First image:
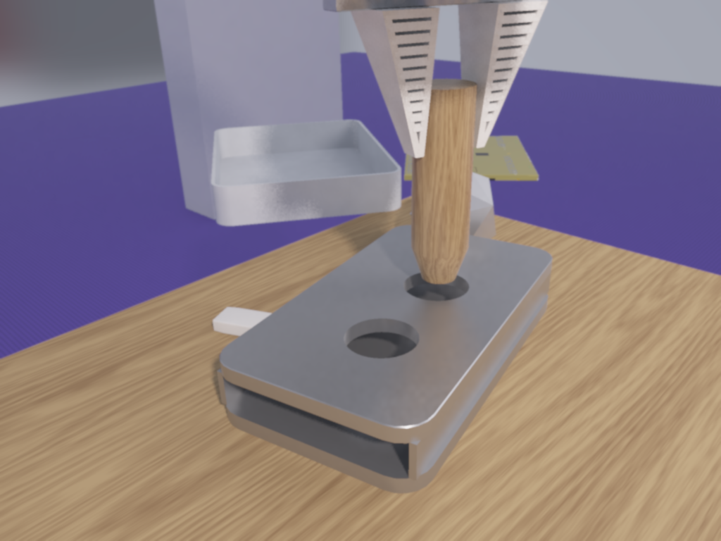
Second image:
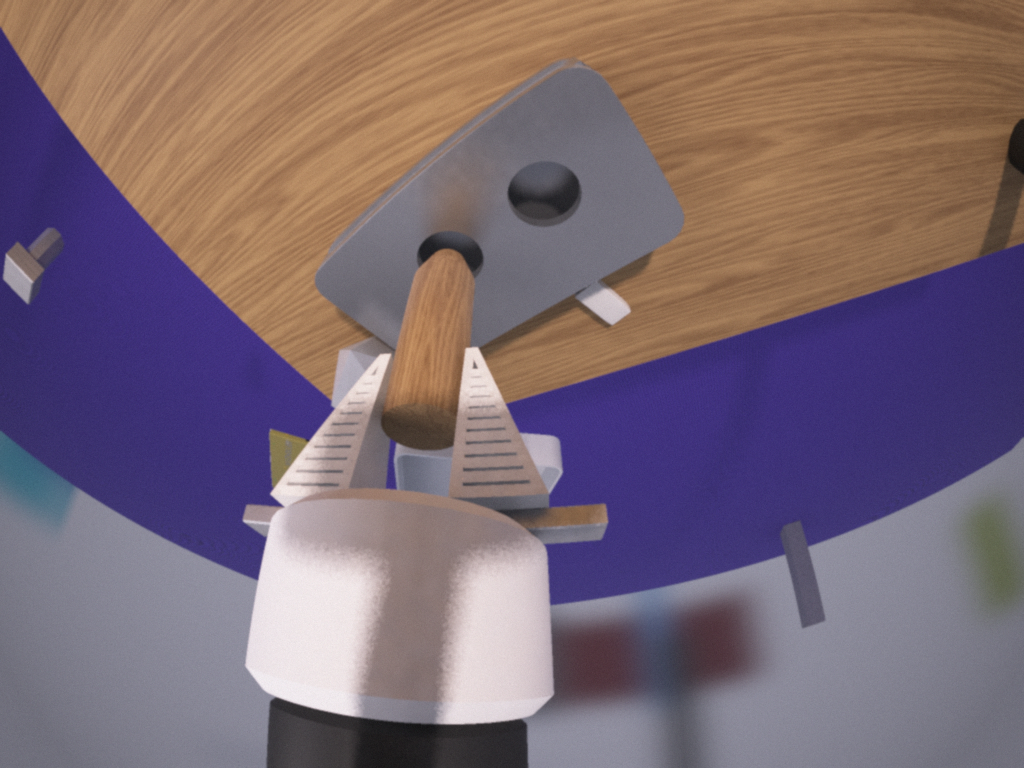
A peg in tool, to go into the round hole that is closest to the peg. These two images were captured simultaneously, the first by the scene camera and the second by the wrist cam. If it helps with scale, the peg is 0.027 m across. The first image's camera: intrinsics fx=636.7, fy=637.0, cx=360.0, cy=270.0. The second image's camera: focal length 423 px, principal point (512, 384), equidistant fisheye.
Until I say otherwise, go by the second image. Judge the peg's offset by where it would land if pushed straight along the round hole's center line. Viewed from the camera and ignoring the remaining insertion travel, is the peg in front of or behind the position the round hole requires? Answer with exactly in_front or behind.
in_front

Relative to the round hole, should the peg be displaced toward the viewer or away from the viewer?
Away from the viewer

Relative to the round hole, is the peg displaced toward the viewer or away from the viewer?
Toward the viewer

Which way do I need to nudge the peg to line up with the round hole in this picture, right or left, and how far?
Right, 0.8 mm
